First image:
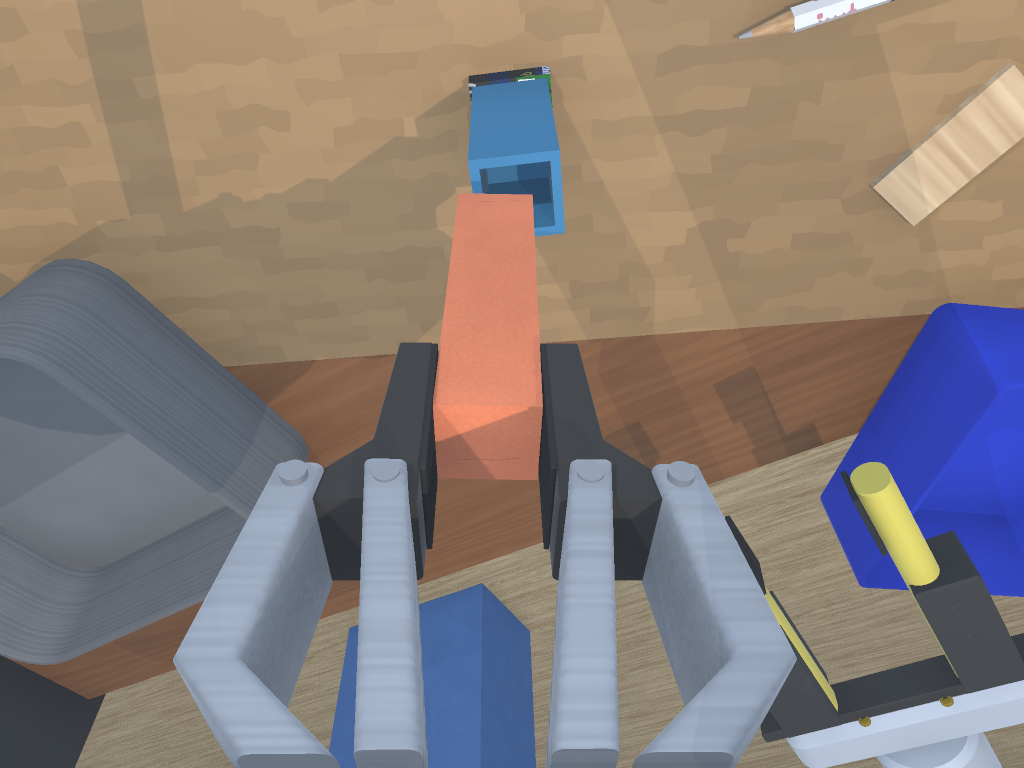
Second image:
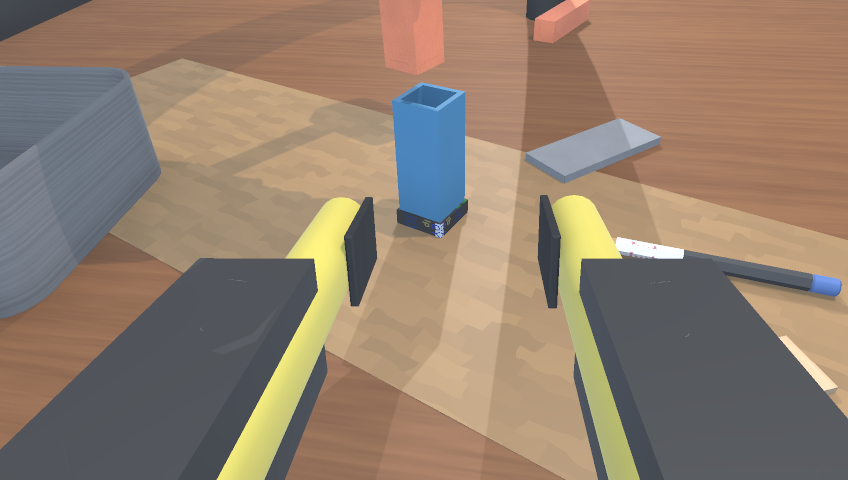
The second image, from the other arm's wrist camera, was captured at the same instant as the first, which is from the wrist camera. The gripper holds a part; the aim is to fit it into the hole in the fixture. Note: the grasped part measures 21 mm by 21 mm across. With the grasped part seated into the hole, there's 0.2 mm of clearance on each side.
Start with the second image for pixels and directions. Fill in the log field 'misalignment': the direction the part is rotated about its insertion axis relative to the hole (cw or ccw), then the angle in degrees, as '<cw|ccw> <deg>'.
cw 7
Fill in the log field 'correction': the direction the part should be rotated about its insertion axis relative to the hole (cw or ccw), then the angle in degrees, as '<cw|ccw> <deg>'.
ccw 7
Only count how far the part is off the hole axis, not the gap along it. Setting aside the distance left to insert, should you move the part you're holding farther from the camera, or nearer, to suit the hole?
Nearer
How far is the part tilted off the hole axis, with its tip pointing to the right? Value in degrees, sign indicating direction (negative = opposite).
1
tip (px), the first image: (495, 227)
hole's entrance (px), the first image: (518, 198)
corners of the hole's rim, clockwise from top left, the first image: (479, 169), (550, 160), (555, 225), (488, 233)
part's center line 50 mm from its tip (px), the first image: (491, 329)
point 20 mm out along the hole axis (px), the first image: (520, 229)
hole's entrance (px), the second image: (429, 96)
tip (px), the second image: (415, 64)
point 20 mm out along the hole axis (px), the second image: (427, 57)
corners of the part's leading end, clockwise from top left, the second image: (385, 67), (413, 54), (444, 61), (417, 75)
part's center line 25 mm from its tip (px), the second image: (411, 13)
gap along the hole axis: 16 mm
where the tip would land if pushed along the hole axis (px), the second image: (416, 93)
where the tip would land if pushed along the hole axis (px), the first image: (495, 203)
